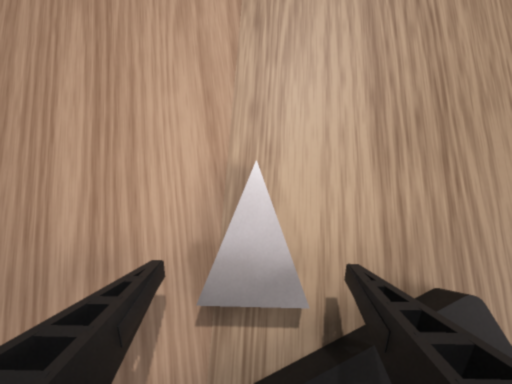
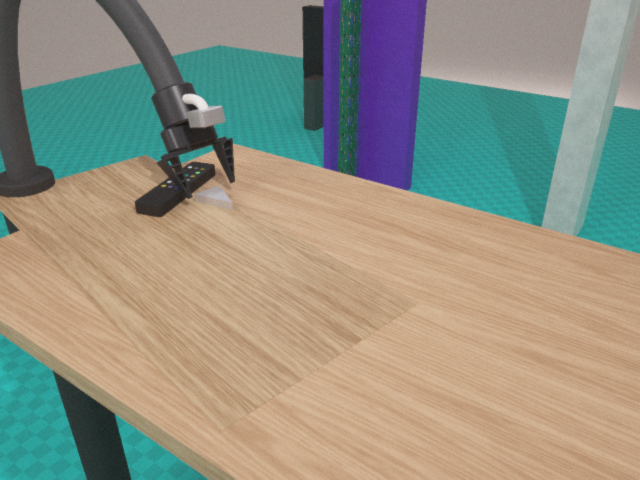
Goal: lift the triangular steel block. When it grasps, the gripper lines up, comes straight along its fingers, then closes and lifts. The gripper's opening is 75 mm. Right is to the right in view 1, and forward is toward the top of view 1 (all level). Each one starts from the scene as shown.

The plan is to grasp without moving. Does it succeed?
No.

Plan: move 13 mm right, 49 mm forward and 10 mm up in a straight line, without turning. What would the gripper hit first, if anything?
Nothing
